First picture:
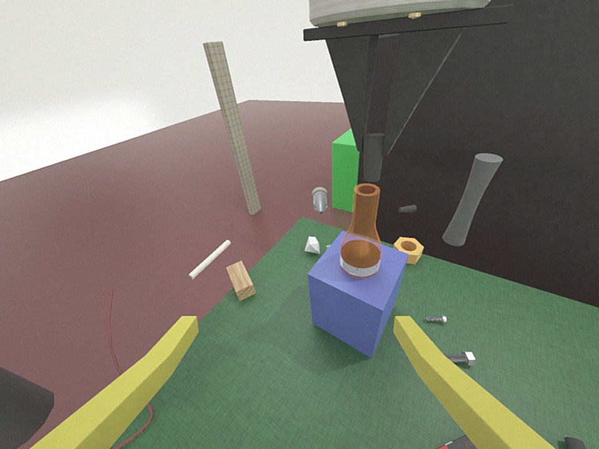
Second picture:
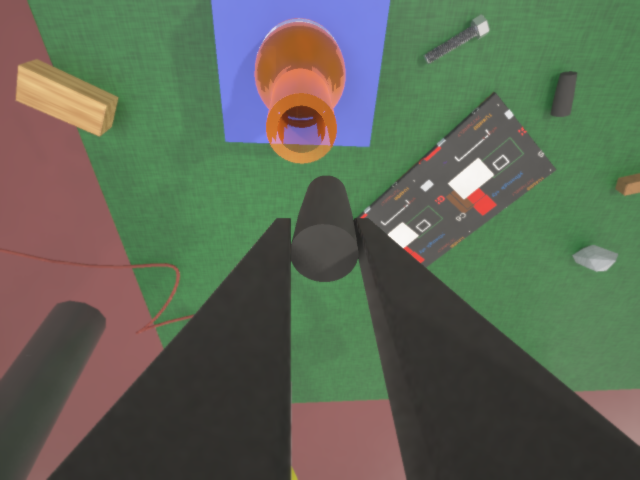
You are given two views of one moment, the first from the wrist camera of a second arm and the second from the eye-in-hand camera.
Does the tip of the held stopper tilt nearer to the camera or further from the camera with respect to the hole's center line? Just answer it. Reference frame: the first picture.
nearer

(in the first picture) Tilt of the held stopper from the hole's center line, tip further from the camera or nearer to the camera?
nearer

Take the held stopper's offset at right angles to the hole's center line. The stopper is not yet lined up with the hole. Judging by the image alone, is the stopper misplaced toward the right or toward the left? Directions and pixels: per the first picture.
Toward the right

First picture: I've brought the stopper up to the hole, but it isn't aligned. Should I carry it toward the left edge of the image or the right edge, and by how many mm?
The left edge, 2.8 mm

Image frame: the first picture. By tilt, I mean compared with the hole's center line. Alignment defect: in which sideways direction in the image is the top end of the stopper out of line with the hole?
Left

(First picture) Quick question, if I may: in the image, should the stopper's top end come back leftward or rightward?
It should come back 3° rightward.

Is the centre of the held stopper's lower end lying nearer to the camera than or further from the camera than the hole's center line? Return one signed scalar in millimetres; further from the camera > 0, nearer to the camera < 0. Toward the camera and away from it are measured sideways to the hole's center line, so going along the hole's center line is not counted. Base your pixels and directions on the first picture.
-13.5

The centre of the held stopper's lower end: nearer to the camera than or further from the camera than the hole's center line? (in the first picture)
nearer
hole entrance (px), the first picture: (366, 189)
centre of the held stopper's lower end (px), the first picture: (371, 179)
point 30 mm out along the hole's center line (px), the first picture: (370, 154)
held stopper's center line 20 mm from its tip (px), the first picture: (373, 151)
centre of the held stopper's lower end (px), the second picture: (326, 194)
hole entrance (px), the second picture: (301, 130)
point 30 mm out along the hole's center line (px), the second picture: (302, 176)
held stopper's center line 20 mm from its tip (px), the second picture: (325, 228)
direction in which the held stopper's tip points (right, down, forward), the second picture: [0.03, -0.51, 0.86]
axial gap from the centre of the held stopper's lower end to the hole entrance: 16.8 mm
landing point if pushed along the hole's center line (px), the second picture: (323, 168)
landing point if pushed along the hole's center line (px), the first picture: (369, 198)
